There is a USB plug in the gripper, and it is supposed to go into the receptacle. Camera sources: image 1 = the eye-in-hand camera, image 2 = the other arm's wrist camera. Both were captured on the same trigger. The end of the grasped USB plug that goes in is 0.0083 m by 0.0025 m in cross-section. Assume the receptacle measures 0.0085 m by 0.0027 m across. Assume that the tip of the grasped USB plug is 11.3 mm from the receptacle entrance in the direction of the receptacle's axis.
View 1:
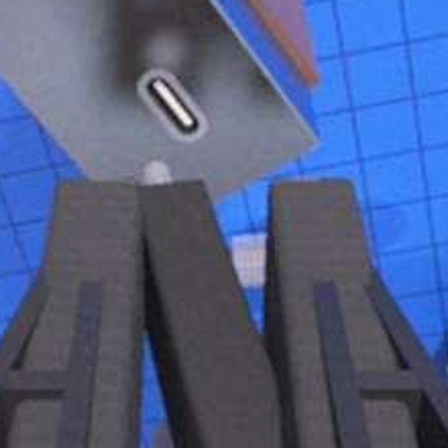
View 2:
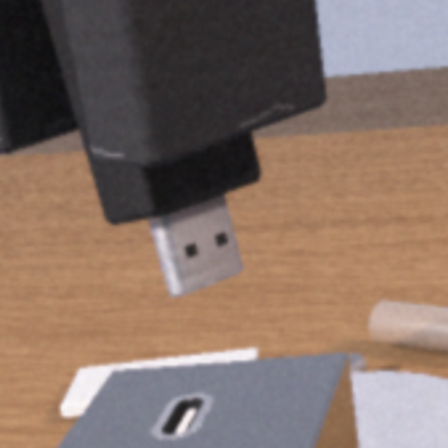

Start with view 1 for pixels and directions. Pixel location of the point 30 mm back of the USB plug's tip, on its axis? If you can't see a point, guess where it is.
(217, 398)
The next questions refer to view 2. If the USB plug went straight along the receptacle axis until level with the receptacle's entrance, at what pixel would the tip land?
(227, 403)
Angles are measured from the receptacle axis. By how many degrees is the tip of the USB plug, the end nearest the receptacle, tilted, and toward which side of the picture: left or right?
6° to the right
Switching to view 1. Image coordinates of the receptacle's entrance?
(173, 106)
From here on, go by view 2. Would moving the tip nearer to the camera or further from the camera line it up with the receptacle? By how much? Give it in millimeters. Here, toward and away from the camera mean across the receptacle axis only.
nearer, 1 mm
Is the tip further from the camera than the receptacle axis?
yes
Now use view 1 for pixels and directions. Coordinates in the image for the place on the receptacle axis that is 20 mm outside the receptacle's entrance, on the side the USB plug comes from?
(171, 207)
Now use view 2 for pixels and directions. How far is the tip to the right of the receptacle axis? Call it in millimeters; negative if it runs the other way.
4
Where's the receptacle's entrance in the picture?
(182, 416)
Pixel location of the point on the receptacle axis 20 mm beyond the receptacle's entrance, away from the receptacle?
(141, 195)
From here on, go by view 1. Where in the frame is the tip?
(155, 193)
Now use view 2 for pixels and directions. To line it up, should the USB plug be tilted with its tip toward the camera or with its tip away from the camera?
Tilt it 10° with its tip away from the camera.
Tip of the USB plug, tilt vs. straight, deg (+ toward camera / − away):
10°
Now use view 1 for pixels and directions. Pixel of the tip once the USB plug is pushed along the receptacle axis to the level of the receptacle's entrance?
(158, 138)
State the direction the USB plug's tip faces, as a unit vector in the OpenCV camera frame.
[-0.19, -0.52, 0.83]
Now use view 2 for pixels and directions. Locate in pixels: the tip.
(207, 284)
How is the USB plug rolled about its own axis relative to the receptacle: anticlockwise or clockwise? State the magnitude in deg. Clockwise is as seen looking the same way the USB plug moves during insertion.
clockwise, 35°
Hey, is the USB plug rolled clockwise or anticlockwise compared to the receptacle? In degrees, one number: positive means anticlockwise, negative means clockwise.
-35
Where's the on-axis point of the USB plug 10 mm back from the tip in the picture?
(176, 168)
